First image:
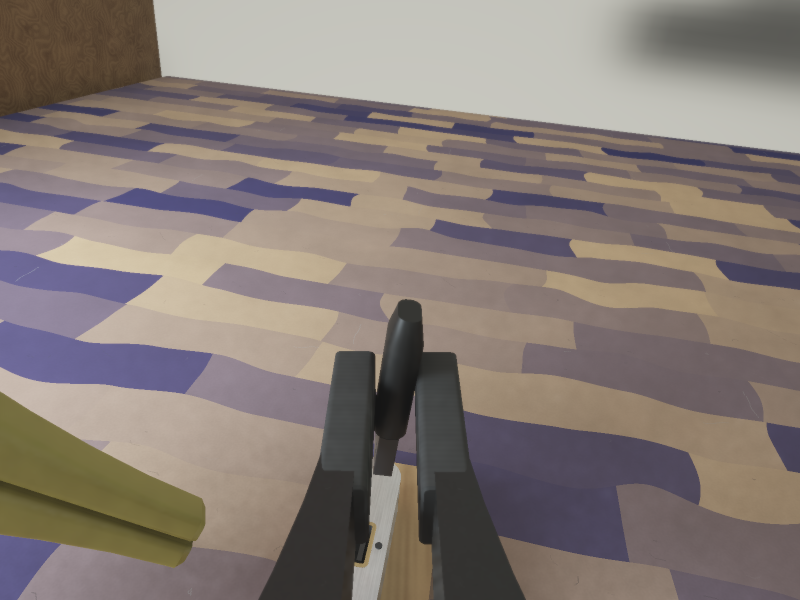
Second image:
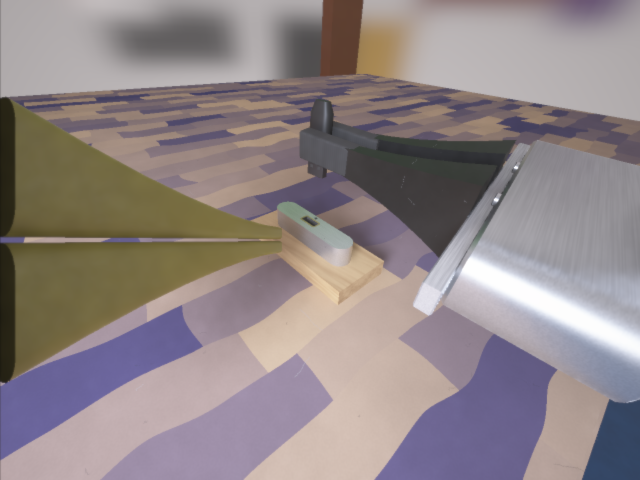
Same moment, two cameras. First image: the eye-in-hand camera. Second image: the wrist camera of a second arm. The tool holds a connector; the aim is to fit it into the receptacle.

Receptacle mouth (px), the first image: [359, 542]
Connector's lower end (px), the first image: [382, 457]
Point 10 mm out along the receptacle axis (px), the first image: [361, 517]
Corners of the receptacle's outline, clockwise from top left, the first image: [355, 522], [372, 525], [363, 564], [345, 560]
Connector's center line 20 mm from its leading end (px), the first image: [394, 393]
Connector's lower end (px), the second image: [316, 175]
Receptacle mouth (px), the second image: [310, 221]
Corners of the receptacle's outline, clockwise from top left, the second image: [301, 218], [306, 216], [318, 223], [313, 226]
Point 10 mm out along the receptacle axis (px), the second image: [310, 208]
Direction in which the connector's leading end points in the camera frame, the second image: [-0.09, 0.82, 0.56]
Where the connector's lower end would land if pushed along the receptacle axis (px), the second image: [315, 219]
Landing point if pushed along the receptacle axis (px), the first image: [375, 546]

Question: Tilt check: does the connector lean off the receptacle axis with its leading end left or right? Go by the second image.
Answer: Left

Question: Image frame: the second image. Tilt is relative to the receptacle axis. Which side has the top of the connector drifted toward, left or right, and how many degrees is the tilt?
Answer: Right, 3°

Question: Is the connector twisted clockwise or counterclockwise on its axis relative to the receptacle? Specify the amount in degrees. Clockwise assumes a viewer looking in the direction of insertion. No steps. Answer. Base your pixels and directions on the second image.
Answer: 9 deg counterclockwise

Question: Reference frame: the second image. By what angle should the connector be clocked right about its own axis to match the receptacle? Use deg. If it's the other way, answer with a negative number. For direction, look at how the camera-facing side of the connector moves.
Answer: -9

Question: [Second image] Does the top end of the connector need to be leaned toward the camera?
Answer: Yes

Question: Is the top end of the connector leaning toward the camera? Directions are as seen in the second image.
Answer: No

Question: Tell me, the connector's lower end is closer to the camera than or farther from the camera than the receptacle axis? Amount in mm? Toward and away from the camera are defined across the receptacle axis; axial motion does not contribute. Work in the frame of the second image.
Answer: 2.7 mm farther

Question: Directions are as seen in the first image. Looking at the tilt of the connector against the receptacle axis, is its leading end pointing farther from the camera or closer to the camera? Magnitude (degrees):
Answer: 1 deg farther

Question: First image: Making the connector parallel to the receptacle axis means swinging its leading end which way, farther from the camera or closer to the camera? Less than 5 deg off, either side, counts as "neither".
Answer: neither

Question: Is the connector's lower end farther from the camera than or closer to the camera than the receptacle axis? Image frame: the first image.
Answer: Closer

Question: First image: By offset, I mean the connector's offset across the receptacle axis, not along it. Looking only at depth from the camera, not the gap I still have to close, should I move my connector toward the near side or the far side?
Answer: Toward the far side.

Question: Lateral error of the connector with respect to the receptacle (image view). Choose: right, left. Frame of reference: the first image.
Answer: Right
